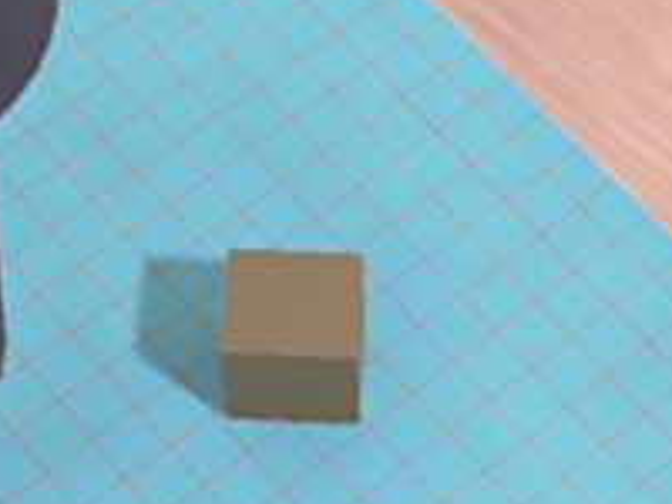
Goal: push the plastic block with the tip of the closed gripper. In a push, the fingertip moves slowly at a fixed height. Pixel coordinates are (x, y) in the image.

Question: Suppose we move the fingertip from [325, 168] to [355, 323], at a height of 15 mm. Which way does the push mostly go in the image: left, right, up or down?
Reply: down

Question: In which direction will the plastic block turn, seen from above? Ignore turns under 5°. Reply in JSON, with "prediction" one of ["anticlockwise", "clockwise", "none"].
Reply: {"prediction": "clockwise"}
